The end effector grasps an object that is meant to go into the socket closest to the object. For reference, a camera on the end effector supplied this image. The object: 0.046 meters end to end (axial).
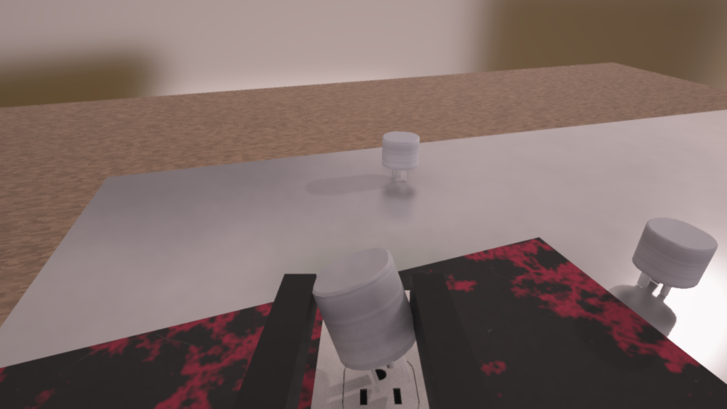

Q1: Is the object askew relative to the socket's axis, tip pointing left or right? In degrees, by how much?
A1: right, 20°

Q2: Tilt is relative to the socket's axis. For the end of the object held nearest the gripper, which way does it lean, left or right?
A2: left

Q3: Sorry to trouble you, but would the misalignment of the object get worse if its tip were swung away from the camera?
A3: No

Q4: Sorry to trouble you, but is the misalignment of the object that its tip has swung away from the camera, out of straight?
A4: No

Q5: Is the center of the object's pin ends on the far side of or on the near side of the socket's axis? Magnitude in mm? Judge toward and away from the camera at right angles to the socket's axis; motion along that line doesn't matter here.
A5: far side, 2.5 mm

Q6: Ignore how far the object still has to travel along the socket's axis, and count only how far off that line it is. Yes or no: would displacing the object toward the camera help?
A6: Yes
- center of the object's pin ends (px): (393, 374)
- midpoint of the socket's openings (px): (379, 385)
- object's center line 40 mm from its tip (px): (357, 283)
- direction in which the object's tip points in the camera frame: [0.35, 0.92, 0.17]
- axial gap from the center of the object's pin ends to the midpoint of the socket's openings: 3.3 mm
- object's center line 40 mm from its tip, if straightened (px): (394, 285)
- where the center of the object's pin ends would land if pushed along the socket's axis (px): (393, 381)
